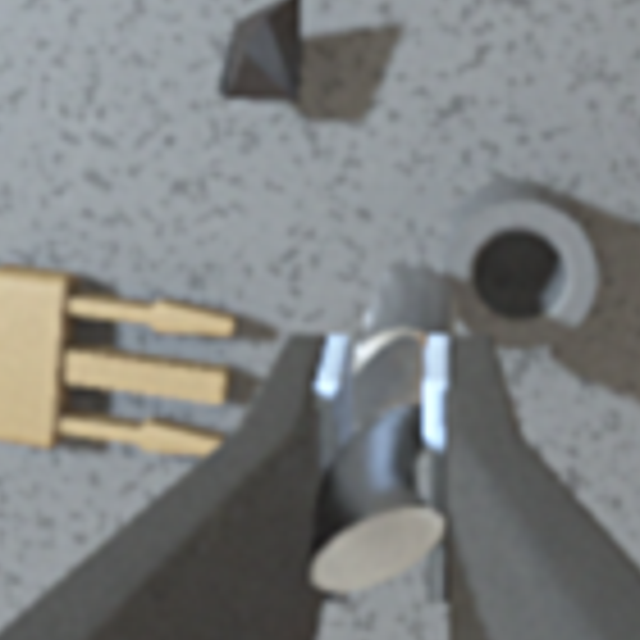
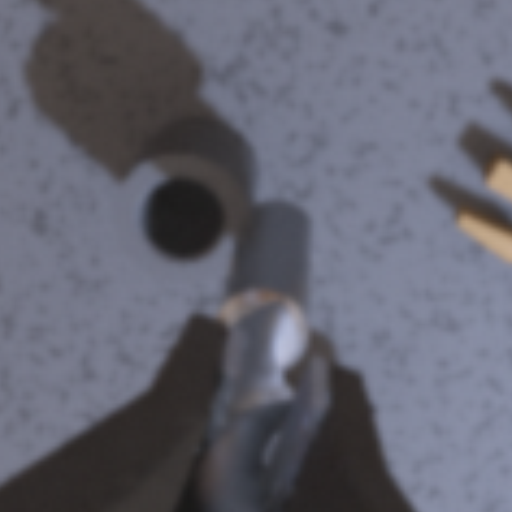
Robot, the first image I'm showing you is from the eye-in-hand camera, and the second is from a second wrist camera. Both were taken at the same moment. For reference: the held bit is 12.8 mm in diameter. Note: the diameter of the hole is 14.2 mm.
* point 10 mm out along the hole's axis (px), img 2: [173, 238]
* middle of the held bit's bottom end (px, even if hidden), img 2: [277, 233]
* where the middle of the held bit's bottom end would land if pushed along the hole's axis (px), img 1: [414, 303]
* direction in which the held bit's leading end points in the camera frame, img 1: [0.00, -0.26, 0.97]
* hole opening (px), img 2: [180, 219]
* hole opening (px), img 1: [519, 276]
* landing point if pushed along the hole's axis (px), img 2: [277, 231]
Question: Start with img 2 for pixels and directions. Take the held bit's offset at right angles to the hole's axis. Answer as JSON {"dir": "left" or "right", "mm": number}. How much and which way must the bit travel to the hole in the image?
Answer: {"dir": "left", "mm": 16.2}
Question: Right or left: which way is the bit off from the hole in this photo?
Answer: It's off to the right.
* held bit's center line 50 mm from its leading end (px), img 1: [400, 395]
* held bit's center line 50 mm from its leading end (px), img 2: [257, 352]
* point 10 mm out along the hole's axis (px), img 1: [522, 289]
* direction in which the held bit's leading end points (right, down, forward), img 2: [0.03, -0.41, 0.91]
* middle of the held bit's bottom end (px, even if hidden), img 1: [414, 304]
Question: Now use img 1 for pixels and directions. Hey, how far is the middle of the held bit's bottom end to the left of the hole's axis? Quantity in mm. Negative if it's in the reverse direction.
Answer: +15.8
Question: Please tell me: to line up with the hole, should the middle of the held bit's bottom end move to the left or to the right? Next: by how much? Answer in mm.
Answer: right, 15.8 mm
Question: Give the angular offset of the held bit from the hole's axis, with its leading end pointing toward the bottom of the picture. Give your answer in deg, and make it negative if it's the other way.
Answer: 0
